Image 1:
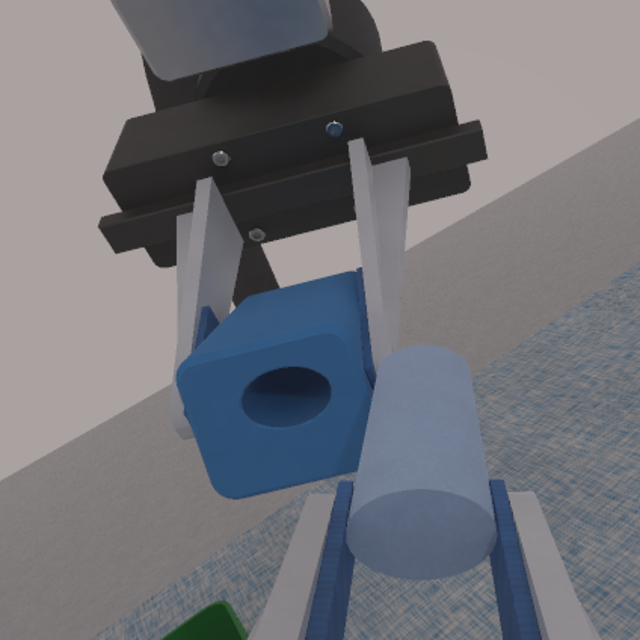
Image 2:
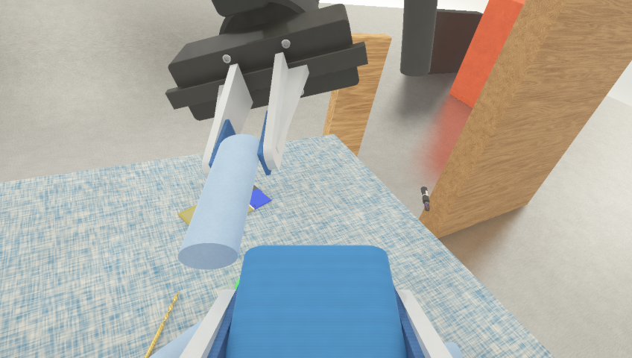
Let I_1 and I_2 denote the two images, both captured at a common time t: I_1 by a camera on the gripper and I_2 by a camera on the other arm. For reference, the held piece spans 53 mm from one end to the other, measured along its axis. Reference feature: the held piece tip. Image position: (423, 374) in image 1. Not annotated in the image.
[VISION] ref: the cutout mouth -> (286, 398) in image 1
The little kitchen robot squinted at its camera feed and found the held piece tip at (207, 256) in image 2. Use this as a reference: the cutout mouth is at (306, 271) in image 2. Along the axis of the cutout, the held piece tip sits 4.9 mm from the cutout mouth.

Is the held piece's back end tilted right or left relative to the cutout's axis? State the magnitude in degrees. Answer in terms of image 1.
left, 1°
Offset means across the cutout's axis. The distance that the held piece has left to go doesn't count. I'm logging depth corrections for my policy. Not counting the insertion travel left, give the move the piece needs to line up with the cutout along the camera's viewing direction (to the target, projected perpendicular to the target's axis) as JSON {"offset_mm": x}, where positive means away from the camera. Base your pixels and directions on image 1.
{"offset_mm": 13}
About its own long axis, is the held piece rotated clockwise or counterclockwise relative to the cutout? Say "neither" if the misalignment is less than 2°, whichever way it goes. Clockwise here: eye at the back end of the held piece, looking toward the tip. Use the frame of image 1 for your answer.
clockwise
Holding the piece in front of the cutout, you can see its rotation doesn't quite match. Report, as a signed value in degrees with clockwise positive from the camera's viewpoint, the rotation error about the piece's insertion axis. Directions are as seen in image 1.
+14 degrees
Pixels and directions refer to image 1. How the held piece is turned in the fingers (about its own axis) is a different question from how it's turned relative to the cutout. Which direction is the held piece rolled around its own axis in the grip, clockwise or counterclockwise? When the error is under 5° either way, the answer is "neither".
neither
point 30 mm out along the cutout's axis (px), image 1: (250, 471)
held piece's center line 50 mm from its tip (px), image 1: (421, 519)
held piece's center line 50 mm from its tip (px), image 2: (239, 151)
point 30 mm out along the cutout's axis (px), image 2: (308, 195)
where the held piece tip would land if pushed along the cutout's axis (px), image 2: (203, 271)
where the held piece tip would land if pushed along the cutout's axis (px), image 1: (423, 365)
